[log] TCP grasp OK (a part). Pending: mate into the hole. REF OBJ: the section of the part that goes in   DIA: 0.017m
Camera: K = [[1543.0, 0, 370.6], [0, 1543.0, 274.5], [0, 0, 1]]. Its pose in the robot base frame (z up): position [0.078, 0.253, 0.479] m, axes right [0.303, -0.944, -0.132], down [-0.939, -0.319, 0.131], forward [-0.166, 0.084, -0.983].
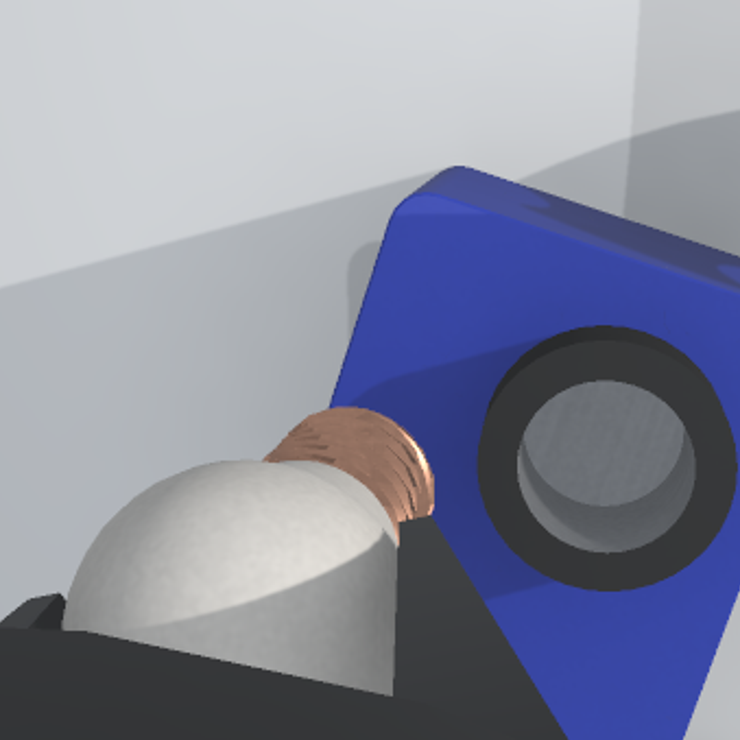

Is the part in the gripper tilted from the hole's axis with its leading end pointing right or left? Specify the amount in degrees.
Right, 5°

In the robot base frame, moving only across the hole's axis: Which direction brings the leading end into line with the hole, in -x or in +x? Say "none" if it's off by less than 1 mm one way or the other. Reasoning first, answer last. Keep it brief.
Move right ≈ 24.0 mm, along [0.09, -1.00, 0.00]
Move away from the camera ≈ -6.9 mm, along [-1.00, -0.09, 0.00]
x: 24.0 × 0.09 + -6.9 × -1.0 = 9.1 mm
So: +x

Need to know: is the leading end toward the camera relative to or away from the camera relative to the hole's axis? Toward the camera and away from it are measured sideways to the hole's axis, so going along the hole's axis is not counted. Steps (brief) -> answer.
Leading end at [354, 482], hole at [605, 467]
Gap along the axis ≈ 3.8 mm
Pushed straight in, it lands at [359, 473]
Its miss has a component of 65.8 px away from the camera
Scale that way ≈ 9.55 px/mm
Offset = 65.8 / 9.55 = 6.9 mm
So: Away

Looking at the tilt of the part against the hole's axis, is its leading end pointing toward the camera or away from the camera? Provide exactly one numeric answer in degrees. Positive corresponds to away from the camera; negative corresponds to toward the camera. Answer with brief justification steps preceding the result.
If it were straight, the part would be seen about 17° from end-on
It's seen about 25° from end-on
Its rear end leans 25 - 17 = 8° away from the camera, so its leading end points toward the camera
So: -8

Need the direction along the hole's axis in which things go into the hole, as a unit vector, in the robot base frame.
[0.00, 0.00, -1.00]

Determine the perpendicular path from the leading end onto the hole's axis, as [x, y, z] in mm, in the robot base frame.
[9.0, -23.3, 0.0]

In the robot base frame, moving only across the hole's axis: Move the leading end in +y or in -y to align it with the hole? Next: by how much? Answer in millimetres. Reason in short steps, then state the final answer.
Move right ≈ 24.0 mm, along [0.09, -1.00, 0.00]
Move away from the camera ≈ -6.9 mm, along [-1.00, -0.09, 0.00]
y: 24.0 × -1.0 + -6.9 × -0.09 = -23.4 mm
So: -y, 23.4 mm

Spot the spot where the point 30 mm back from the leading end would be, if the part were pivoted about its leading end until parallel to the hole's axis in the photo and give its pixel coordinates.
[302, 580]
